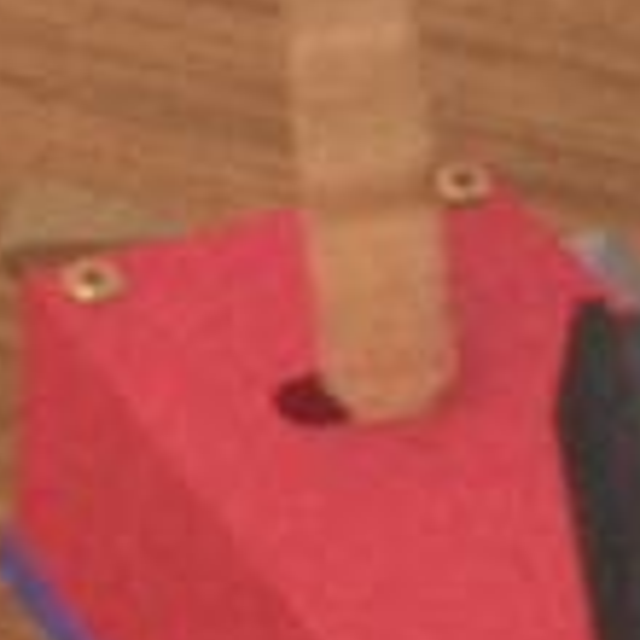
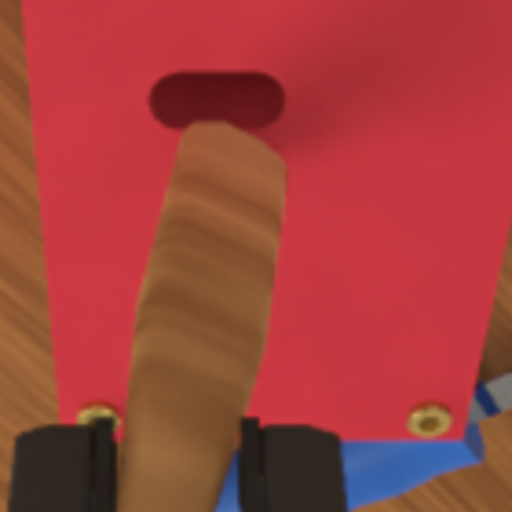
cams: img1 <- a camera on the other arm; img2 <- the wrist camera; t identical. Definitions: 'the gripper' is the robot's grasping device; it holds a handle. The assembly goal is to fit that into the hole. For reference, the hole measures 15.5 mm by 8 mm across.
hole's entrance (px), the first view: (343, 393)
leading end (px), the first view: (391, 408)
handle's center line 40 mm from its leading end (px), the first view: (353, 41)
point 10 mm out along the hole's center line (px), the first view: (355, 314)
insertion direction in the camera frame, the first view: [-0.04, 0.76, 0.65]
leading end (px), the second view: (237, 143)
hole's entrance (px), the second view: (217, 101)
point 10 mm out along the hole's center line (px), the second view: (218, 158)
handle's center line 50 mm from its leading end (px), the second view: (188, 391)
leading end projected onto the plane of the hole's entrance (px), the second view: (237, 138)
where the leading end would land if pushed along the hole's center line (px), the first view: (390, 416)

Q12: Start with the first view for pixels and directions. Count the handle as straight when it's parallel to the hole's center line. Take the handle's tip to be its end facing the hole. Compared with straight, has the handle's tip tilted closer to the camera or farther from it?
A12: Closer to the camera.

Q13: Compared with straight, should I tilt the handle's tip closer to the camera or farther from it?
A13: Farther from the camera.

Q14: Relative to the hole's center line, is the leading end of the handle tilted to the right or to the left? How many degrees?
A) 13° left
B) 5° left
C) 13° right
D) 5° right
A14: C

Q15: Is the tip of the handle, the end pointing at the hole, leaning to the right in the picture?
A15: Yes

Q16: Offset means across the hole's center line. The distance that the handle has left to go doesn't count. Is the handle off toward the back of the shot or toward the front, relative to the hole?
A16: Toward the front

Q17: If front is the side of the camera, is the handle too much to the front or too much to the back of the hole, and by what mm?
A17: Too much to the front, 2.6 mm.

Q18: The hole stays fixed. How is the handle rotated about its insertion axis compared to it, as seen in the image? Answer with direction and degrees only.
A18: clockwise 24 degrees

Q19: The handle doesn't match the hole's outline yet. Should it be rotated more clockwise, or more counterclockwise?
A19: It should be rotated more counterclockwise.

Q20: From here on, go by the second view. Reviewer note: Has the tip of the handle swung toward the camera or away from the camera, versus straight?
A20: The tip has swung 13° away from the camera.

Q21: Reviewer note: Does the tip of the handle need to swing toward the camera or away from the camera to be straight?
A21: The tip needs to swing 13° toward the camera.

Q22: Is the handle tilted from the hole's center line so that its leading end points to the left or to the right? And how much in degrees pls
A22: right, 6°

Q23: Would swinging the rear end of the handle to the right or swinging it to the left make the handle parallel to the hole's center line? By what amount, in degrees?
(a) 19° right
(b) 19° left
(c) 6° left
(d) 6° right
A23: d
